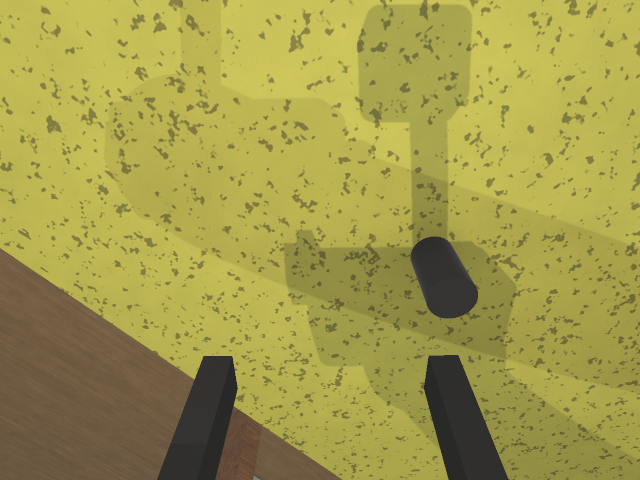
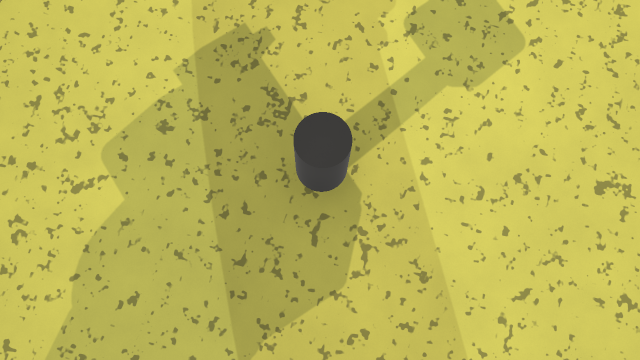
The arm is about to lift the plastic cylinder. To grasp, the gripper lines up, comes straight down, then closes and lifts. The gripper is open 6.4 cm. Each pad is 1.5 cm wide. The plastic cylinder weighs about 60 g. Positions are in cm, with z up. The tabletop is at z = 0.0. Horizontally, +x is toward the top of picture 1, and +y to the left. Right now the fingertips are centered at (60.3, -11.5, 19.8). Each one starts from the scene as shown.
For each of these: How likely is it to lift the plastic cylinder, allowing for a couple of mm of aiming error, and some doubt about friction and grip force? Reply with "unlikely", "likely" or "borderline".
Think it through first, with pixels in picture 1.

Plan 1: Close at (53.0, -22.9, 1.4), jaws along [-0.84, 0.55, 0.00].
Open fingertips: (438, 292) and (491, 238)
Their height above the table: 1.4 cm
Way in: clear.
The fingers overlap it by 4.7 cm from their tips.
They meet a corner or a slope.
That's too steep for friction to hold.
Answer: unlikely

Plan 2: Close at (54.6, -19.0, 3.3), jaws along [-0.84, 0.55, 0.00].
Open fingertips: (399, 290) and (453, 230)
Their height above the table: 3.3 cm
Way in: clear.
The fingers overlap it by 2.9 cm from their tips.
They meet a corner or a slope.
That's too steep for friction to hold.
Answer: unlikely
